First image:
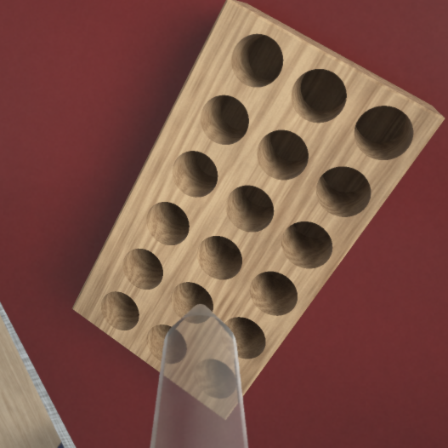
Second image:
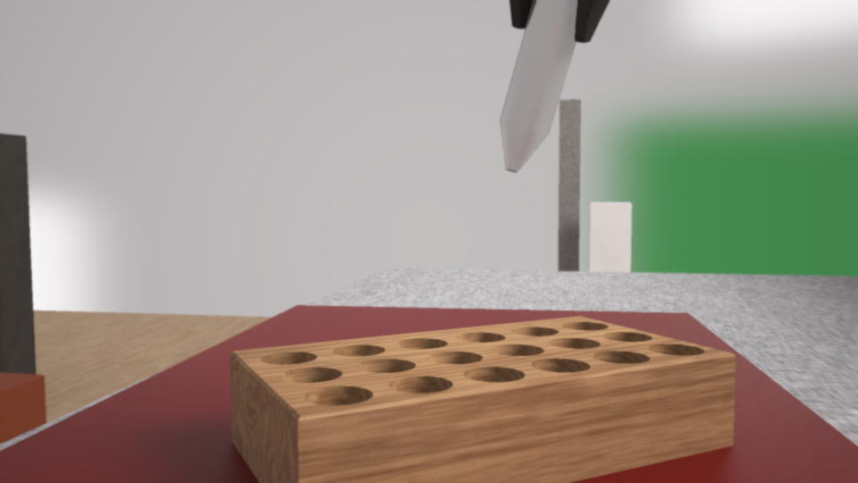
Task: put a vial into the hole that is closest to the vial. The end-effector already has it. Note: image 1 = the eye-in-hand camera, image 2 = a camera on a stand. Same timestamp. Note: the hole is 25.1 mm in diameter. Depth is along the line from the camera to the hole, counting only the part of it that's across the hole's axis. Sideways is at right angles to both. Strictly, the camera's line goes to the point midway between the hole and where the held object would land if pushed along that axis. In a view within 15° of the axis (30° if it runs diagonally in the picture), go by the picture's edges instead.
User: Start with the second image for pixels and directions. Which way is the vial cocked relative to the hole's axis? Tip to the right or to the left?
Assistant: Left

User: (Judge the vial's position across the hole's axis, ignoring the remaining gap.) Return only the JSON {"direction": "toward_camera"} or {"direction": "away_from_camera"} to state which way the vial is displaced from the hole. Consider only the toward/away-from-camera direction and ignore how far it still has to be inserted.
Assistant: {"direction": "toward_camera"}

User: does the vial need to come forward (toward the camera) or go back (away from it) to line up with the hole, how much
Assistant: back, 8 mm

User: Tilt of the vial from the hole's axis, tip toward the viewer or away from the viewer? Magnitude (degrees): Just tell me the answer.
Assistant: 8.3° away

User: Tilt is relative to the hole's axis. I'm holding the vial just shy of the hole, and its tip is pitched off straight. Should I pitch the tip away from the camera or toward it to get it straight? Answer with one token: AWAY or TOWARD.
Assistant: TOWARD
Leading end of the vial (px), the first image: (200, 311)
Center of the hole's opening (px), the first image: (249, 208)
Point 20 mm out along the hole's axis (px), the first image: (240, 223)
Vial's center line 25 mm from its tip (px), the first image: (199, 358)
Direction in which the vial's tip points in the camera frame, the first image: [0.00, -0.21, 0.98]
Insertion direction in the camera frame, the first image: [0.31, -0.20, 0.93]
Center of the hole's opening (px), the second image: (517, 350)
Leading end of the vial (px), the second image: (511, 170)
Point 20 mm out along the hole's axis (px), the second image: (517, 307)
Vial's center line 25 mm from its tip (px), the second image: (527, 116)
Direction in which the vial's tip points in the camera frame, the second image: [-0.25, 0.94, 0.24]
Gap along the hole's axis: 83 mm
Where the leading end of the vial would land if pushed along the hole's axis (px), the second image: (510, 353)
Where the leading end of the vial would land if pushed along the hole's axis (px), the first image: (250, 224)

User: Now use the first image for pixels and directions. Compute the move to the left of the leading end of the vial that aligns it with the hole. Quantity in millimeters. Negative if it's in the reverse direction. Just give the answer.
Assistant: +5

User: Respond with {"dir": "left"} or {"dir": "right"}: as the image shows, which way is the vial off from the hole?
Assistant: {"dir": "right"}
